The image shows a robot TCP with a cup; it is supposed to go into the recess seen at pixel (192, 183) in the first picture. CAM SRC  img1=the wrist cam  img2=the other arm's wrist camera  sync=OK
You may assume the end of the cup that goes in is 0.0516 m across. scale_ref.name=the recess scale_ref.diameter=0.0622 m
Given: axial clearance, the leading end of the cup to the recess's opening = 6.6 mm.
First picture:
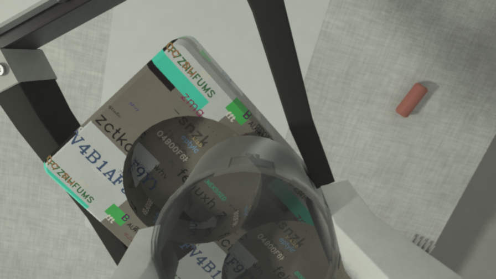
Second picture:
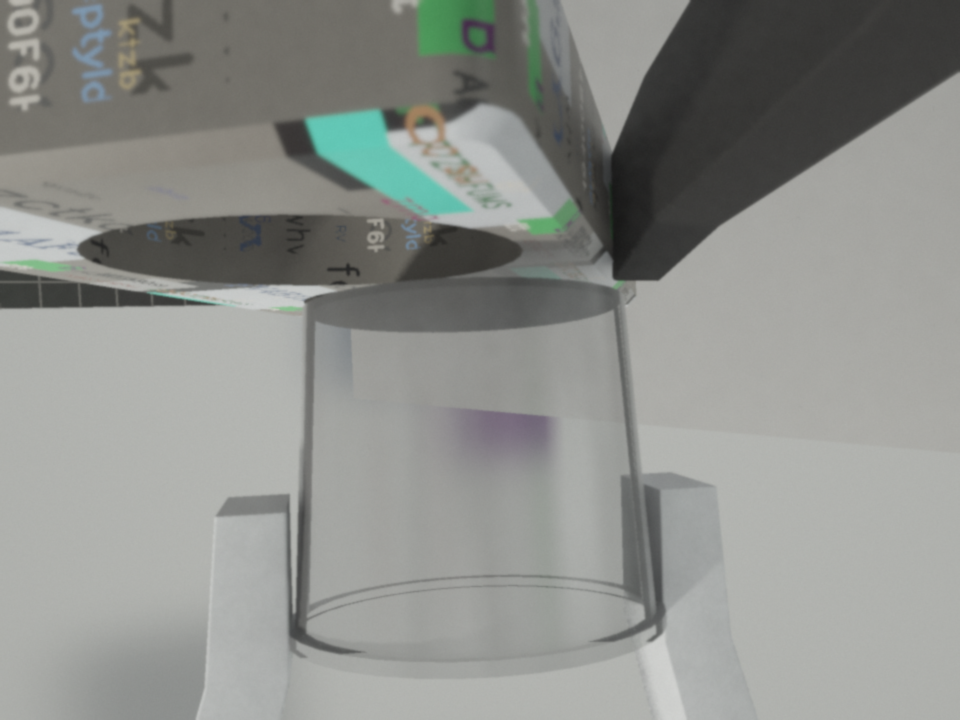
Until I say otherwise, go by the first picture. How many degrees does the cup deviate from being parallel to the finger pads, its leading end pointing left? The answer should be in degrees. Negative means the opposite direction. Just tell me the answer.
0
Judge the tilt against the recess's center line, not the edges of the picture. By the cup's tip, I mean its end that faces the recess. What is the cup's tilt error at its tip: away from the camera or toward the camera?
The tip is off by 3° away from the camera.
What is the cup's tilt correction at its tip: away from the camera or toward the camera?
The tip needs 3° toward the camera.
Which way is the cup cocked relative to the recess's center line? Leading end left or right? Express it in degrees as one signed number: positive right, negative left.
1
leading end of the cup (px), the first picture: (249, 193)
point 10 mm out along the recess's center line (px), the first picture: (188, 193)
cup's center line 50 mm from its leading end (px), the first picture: (245, 255)
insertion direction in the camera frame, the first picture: [0.01, -0.31, 0.95]
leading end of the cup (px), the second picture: (464, 307)
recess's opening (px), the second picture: (312, 259)
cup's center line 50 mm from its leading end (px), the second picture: (476, 620)
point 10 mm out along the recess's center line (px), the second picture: (313, 326)
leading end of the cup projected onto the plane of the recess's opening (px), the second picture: (463, 267)
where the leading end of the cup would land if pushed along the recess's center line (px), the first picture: (249, 186)
